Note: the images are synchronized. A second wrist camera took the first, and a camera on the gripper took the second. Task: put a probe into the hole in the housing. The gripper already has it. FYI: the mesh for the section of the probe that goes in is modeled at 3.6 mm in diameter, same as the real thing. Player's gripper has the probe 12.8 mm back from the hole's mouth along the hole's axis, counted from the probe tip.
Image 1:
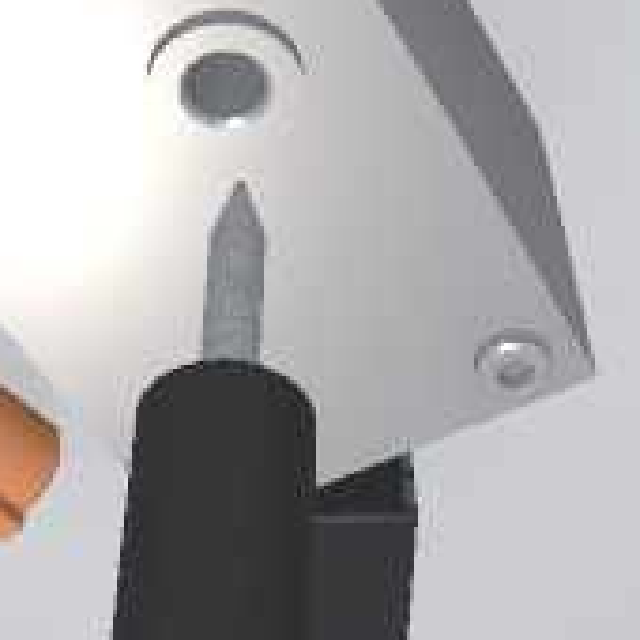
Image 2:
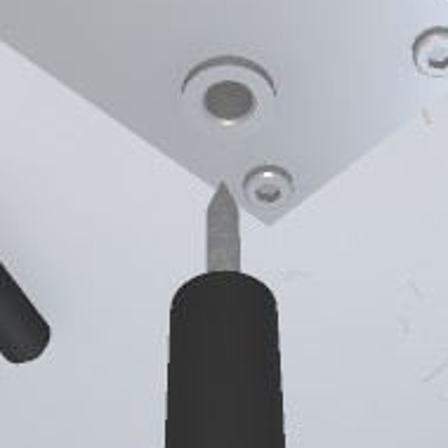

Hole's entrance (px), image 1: (225, 90)
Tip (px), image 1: (240, 182)
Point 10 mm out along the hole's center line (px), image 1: (226, 173)
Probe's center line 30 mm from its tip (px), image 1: (217, 545)
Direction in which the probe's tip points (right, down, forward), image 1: [0.10, -0.71, 0.70]
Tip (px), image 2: (222, 183)
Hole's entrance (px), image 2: (228, 103)
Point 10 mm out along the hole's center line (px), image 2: (227, 157)
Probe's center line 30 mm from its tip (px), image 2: (224, 377)
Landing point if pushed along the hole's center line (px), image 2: (224, 113)
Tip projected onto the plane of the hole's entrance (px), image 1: (238, 75)
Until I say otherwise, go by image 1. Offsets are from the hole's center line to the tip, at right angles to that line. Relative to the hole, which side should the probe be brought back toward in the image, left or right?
Left
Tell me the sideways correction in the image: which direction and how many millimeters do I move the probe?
Left, 1 mm
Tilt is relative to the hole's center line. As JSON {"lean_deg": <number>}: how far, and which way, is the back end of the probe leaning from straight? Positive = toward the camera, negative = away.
{"lean_deg": -4}
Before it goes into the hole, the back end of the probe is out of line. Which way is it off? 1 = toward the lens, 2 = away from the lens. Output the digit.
2
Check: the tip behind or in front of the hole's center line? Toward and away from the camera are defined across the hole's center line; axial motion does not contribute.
In front
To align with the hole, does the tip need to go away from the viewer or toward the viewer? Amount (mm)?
Away, 1 mm
